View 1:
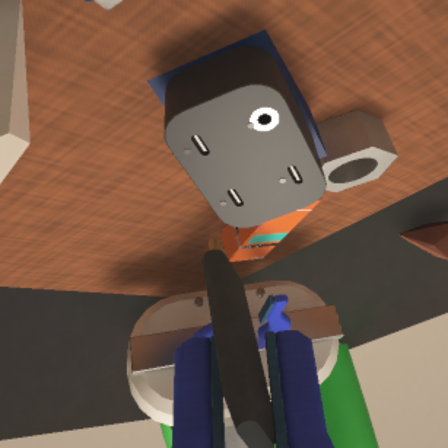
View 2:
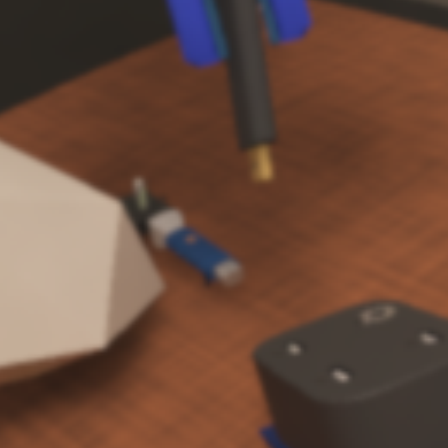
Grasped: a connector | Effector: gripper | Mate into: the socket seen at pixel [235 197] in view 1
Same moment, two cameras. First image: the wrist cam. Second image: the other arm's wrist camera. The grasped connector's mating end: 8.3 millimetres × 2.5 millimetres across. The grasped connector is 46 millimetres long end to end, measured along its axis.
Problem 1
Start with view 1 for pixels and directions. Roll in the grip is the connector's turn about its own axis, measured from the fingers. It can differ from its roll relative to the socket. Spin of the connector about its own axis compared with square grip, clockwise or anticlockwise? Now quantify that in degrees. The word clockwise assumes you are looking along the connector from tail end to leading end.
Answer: Anticlockwise, 21 degrees
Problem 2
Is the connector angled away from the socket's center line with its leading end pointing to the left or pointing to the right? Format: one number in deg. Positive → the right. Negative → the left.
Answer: -5
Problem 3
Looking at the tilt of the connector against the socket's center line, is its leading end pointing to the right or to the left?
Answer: Left
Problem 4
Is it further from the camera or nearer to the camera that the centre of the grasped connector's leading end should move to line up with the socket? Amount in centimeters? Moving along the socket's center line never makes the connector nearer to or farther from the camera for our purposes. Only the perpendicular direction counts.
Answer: Further, 2.0 cm
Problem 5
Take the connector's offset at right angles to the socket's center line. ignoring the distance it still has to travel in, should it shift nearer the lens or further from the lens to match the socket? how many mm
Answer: further from the lens, 20 mm
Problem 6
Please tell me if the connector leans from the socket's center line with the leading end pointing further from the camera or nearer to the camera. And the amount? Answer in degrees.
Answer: Further, 10 degrees
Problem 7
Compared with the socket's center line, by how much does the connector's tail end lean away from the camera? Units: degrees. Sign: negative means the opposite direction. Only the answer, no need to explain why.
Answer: -10
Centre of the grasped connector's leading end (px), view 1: (218, 250)
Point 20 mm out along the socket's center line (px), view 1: (241, 249)
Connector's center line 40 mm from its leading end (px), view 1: (249, 405)
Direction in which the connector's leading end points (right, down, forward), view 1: [-0.16, -0.42, 0.89]
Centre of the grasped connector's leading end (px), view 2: (263, 180)
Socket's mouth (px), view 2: (340, 372)
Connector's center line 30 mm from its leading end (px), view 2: (241, 34)
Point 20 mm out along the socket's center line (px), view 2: (313, 273)
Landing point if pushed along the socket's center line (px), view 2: (308, 346)
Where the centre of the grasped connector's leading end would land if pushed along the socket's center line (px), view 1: (211, 150)
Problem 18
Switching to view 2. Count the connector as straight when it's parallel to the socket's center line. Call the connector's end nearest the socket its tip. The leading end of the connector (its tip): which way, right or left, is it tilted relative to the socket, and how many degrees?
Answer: Left, 5°
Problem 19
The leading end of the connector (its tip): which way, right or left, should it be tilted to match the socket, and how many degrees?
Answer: Right, 5°
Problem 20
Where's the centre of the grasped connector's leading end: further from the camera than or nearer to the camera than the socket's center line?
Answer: Further
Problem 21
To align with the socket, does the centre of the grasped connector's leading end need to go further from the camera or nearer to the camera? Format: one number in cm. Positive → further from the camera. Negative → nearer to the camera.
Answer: -2.1
